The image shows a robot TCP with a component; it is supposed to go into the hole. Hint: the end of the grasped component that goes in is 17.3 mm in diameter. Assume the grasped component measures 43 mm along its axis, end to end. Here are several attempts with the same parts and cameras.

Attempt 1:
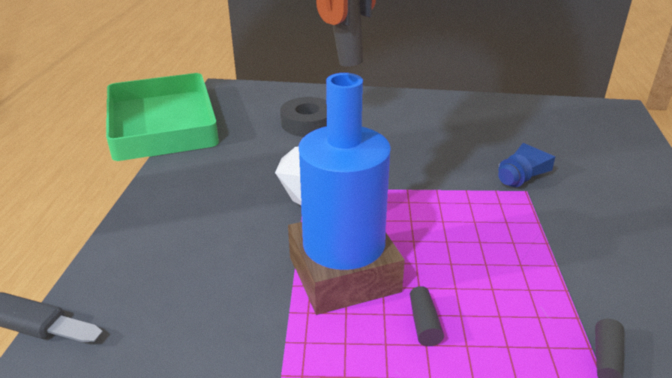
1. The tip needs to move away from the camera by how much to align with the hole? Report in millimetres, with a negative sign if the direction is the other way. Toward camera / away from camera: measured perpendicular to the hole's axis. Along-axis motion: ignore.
-0.1
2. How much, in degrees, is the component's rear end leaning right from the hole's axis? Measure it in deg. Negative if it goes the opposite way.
-7
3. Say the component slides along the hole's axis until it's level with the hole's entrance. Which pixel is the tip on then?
(351, 80)

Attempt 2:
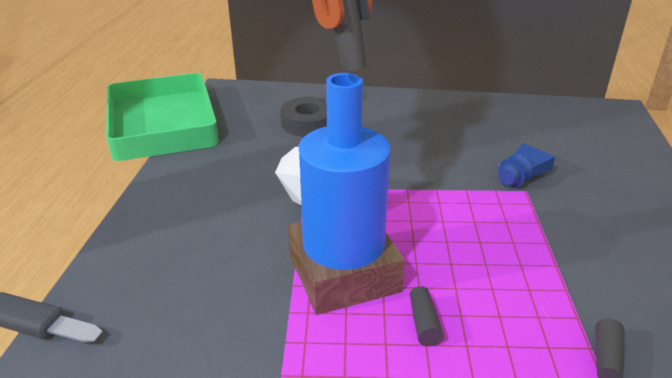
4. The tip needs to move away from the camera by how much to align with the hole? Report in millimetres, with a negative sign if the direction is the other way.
-2.5
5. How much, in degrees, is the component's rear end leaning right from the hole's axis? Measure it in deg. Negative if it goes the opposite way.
-11
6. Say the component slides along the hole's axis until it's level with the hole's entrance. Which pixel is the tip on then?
(354, 78)

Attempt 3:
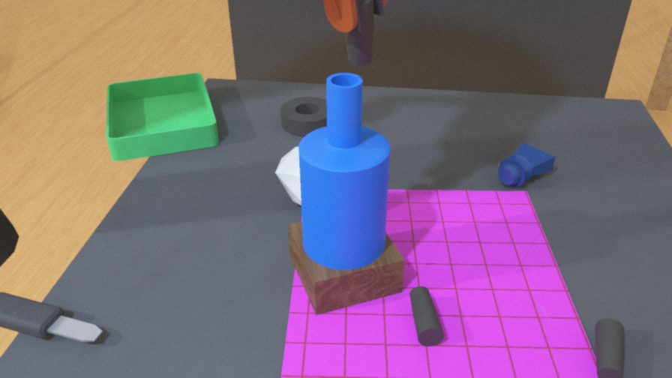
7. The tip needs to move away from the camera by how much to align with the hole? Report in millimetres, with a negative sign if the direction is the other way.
3.5
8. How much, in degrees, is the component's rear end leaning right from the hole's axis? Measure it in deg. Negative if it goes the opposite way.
-4
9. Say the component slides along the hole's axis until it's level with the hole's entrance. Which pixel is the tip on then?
(360, 82)

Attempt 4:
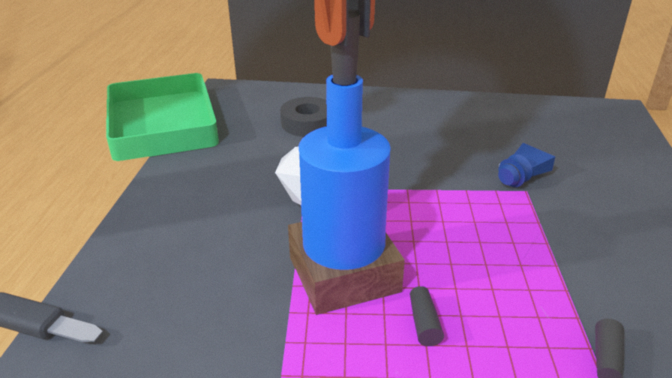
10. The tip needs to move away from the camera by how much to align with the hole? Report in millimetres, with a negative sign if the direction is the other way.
0.0
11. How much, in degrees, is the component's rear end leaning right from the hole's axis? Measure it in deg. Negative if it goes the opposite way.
0
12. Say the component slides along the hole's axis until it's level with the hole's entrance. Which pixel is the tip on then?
(344, 80)

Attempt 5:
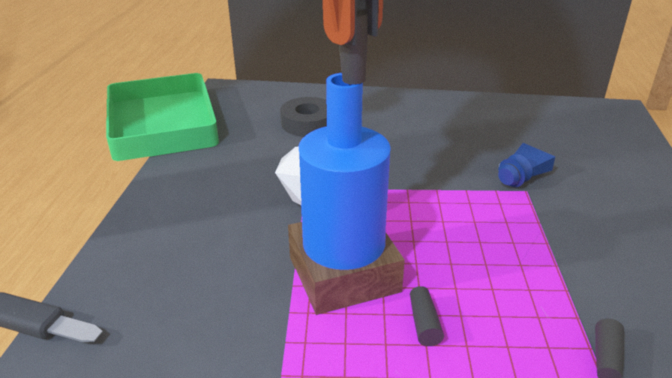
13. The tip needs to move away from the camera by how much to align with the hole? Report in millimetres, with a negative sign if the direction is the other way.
0.1
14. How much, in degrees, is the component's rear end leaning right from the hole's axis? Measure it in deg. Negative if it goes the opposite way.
-2
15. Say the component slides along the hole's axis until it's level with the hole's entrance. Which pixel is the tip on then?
(353, 80)

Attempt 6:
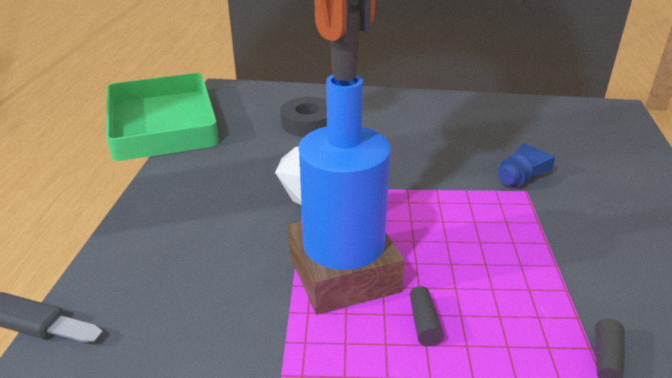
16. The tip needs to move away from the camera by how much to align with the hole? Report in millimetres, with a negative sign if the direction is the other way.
0.0
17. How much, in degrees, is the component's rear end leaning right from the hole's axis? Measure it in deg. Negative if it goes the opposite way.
0
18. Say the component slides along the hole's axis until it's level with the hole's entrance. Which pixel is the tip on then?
(344, 80)
